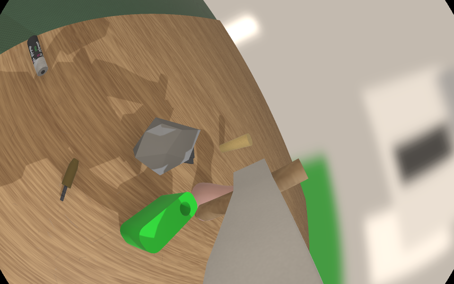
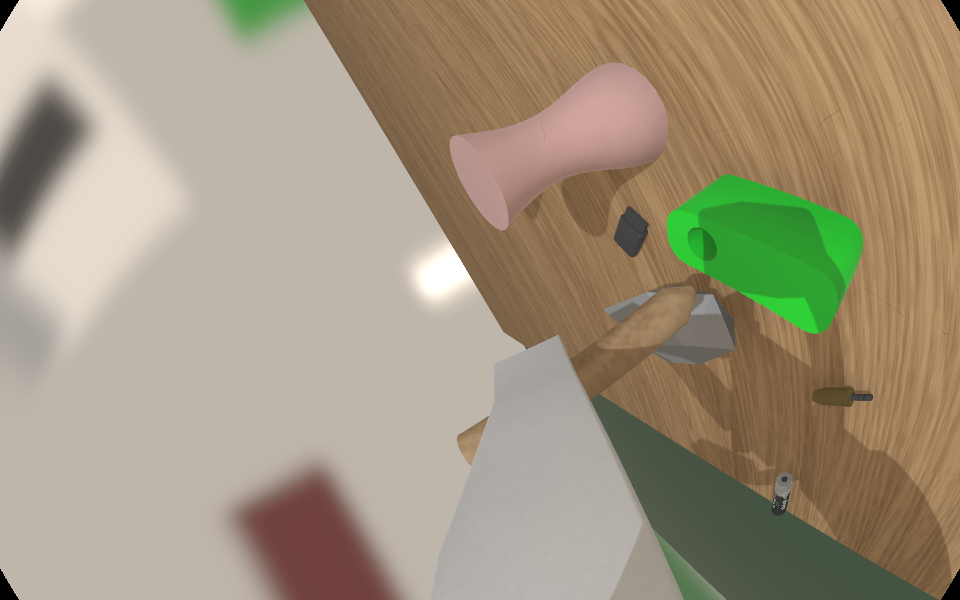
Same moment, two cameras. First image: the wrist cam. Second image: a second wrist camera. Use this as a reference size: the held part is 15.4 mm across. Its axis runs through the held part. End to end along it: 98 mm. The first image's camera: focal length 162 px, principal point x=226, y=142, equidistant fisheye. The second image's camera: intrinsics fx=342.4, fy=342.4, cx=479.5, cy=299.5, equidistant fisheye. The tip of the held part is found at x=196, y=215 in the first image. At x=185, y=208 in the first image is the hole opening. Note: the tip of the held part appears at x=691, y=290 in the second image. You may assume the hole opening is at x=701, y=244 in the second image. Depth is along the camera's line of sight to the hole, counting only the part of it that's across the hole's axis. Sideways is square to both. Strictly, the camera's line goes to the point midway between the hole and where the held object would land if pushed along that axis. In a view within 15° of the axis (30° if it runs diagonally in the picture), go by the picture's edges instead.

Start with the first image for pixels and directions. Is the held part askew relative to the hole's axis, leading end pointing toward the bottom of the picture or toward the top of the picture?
Down
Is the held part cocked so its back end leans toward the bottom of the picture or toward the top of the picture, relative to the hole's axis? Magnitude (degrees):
Up, 12.9 deg
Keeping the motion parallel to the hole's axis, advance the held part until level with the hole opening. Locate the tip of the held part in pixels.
x=177, y=215
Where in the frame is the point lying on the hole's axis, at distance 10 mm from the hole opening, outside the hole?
x=192, y=208
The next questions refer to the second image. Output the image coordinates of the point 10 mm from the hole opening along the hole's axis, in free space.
x=688, y=255
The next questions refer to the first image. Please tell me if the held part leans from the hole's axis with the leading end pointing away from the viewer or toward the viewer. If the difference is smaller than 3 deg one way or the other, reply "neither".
neither
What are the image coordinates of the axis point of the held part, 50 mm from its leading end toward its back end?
x=244, y=196
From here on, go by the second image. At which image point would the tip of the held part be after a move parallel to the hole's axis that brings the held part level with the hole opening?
x=727, y=257
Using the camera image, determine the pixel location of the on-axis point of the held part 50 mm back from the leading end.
x=583, y=377
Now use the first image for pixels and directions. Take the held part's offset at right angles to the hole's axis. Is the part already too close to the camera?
Yes
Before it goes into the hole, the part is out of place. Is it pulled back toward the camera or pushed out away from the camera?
Pulled back
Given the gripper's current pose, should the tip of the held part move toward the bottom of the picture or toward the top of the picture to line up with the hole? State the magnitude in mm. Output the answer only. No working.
Up, 6.9 mm
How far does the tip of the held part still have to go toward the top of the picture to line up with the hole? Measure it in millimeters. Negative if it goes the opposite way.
6.9
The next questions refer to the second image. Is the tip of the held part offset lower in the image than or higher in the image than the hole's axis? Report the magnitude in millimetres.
Lower, 10.8 mm
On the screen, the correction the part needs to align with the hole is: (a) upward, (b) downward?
(a) upward
